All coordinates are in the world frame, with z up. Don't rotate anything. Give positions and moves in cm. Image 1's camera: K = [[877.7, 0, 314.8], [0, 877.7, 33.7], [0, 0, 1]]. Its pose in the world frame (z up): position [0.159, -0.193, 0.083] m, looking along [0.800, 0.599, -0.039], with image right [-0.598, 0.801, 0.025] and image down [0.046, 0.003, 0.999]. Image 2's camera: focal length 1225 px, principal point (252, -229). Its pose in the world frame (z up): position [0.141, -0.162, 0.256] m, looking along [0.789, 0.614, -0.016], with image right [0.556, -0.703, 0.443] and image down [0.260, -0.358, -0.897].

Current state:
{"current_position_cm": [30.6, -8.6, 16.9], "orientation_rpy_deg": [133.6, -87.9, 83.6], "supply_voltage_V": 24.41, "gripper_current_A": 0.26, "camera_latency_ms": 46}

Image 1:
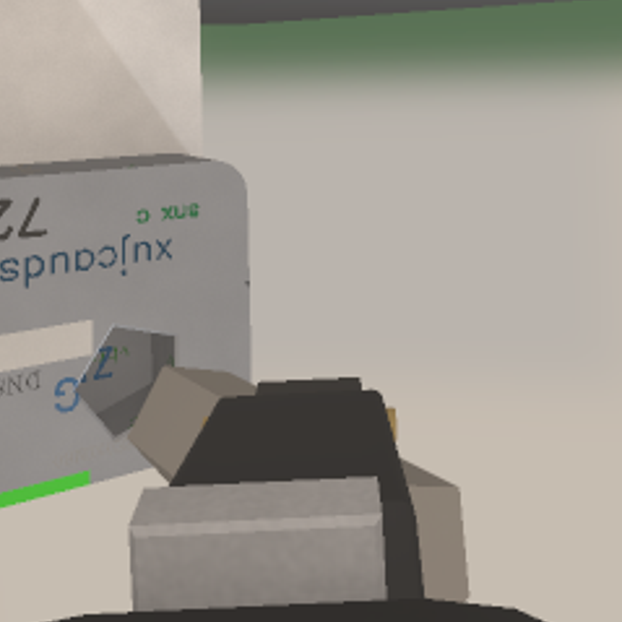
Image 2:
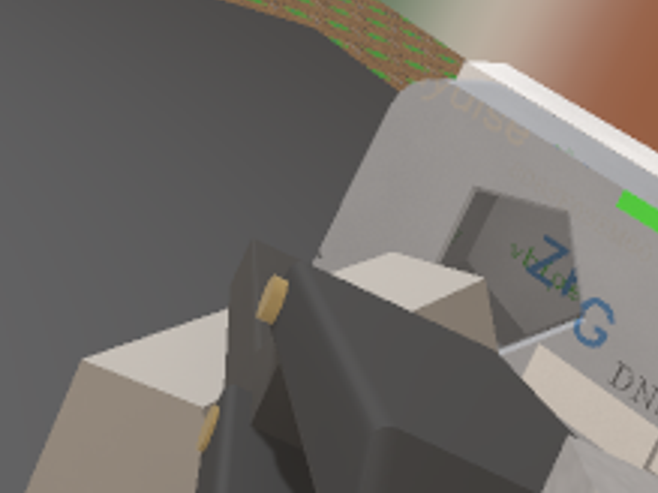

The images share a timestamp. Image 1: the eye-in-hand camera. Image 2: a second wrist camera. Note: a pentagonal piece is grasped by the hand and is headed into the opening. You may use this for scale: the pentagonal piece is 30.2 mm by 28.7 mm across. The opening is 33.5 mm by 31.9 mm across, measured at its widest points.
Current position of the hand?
[30.6, -8.6, 16.9]
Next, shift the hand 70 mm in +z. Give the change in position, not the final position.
[0.0, 0.0, 7.0]
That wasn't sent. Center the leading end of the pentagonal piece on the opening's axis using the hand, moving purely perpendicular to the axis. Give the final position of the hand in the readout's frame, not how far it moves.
[30.6, -8.3, 17.4]
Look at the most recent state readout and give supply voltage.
24.41 V
